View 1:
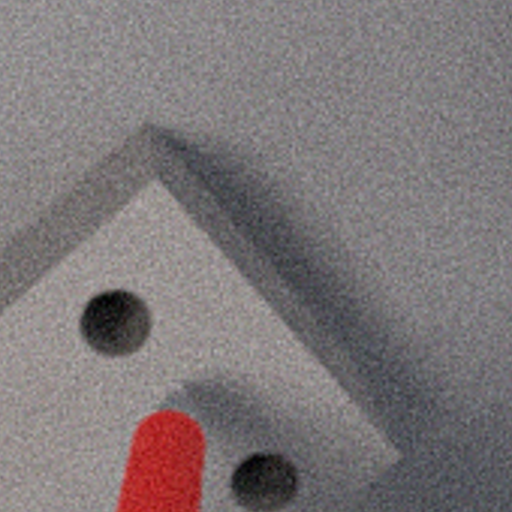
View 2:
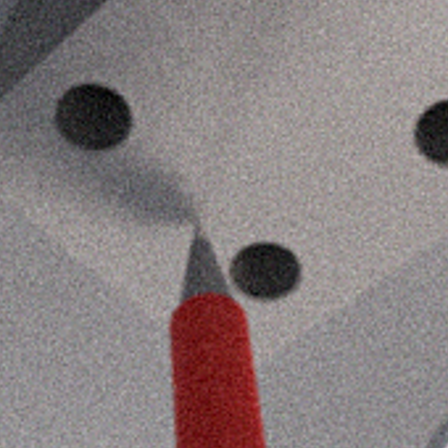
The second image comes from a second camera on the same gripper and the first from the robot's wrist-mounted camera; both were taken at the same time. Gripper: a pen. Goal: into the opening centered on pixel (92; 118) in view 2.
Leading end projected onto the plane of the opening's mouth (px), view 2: x=198, y=221
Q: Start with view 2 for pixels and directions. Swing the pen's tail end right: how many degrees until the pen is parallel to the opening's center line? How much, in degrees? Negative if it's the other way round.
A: -6
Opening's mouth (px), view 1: x=264, y=484
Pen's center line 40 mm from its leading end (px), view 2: x=216, y=401
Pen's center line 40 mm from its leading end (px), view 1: x=161, y=489
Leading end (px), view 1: x=178, y=384
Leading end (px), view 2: x=198, y=223
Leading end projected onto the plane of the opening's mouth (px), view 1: x=178, y=383
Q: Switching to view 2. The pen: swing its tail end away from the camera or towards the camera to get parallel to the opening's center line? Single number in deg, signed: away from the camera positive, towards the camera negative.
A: +1
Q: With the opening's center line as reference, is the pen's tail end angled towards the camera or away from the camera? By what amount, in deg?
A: Towards, 1°
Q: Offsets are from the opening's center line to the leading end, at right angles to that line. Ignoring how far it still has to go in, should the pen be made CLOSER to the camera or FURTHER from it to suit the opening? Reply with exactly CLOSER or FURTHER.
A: CLOSER
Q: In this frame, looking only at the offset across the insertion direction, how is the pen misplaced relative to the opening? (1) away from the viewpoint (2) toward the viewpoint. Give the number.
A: 1
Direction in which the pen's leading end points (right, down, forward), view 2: [-0.09, -0.52, 0.85]
